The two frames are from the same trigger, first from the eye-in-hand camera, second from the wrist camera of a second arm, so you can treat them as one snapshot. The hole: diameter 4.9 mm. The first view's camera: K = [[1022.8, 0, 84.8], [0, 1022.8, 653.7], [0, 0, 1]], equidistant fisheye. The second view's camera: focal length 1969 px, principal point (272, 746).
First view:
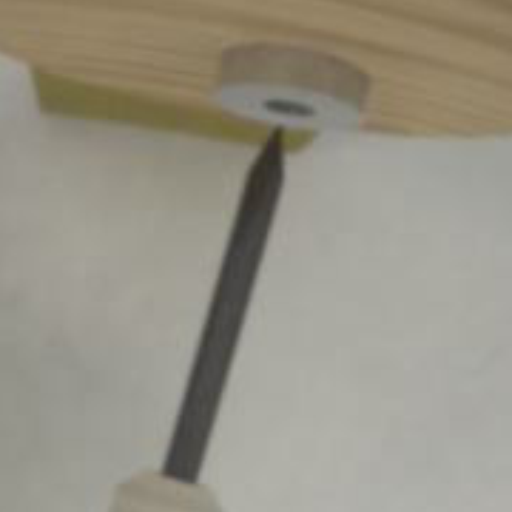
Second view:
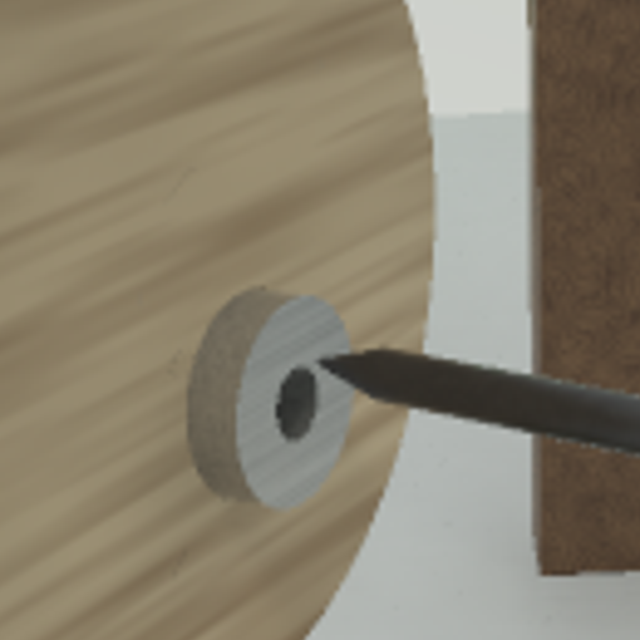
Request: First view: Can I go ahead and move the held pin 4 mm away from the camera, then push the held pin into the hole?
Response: Not yet. Tilt the held pin's back end 7 degrees right, pivoting on its tip. Then make that move, and slide it straight in.
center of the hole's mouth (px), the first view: (288, 108)
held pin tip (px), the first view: (280, 125)
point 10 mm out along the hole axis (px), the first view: (273, 212)
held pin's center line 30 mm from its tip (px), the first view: (186, 452)
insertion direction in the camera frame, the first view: [0.15, -0.95, -0.29]
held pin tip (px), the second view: (320, 362)
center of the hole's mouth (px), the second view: (297, 403)
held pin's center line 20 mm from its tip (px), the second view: (591, 416)
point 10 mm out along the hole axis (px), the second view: (431, 426)
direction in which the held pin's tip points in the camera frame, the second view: [-0.75, -0.27, 0.60]
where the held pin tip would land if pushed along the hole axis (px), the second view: (284, 356)
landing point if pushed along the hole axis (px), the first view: (284, 96)
